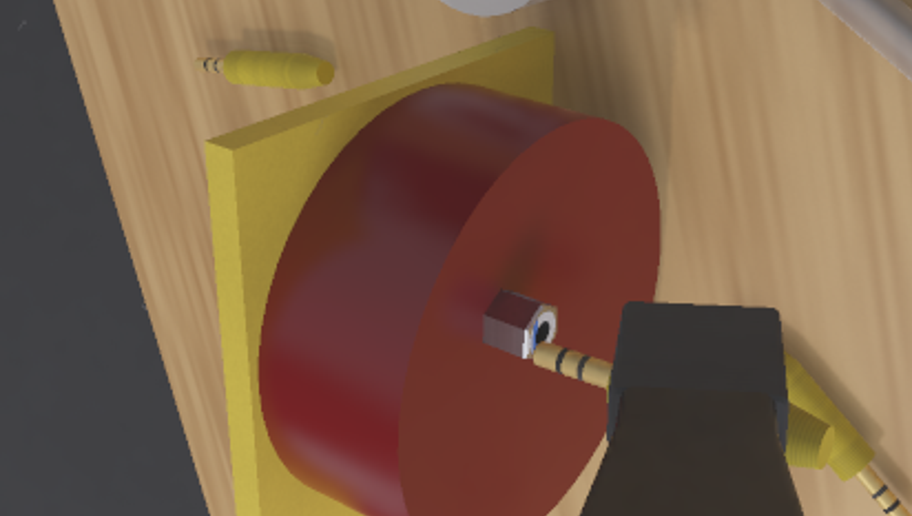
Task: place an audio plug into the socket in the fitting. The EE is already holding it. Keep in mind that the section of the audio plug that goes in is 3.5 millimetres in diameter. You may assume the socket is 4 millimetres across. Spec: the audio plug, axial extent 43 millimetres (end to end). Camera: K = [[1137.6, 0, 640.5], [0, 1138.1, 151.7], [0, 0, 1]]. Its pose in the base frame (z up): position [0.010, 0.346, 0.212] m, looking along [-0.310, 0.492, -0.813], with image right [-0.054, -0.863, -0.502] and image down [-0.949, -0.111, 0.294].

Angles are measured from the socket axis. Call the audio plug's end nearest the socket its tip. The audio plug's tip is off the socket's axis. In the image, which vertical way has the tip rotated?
Down

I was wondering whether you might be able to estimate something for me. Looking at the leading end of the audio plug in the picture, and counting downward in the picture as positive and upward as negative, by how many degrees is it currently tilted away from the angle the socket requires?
+2.4°

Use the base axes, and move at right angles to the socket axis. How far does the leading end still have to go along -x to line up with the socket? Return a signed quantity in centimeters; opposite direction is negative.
0.63

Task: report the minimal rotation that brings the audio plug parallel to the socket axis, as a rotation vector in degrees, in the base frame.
[0, 0, -3]

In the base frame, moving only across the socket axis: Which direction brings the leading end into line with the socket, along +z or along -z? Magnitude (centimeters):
1.34 cm -z

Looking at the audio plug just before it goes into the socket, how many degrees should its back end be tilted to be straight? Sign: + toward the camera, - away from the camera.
-2.2°

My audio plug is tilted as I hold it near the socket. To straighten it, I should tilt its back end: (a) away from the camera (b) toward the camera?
a

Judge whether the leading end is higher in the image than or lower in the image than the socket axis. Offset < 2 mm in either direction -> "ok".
lower

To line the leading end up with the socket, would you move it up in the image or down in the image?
up

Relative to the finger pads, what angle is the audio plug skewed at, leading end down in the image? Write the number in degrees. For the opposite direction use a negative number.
0.0

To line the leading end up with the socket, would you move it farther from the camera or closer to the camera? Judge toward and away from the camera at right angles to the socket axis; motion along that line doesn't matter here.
farther

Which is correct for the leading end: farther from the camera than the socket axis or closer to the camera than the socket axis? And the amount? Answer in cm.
1.45 cm closer

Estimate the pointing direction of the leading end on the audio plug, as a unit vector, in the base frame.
[0.08, 1.00, -0.01]

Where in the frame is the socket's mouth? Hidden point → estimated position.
[542, 333]

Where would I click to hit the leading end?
[537, 352]

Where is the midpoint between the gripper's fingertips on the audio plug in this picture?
[698, 385]

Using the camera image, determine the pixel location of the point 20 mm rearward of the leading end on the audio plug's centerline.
[661, 393]

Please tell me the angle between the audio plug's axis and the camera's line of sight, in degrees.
59.6

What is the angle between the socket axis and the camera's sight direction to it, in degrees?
61.7

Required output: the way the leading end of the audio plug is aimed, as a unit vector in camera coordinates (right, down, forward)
[-0.86, -0.19, 0.47]

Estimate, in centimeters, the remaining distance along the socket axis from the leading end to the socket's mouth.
0.82 cm

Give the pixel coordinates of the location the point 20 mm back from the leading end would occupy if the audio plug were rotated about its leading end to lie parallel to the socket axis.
[661, 400]

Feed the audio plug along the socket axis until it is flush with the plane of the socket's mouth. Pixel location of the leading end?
[490, 334]
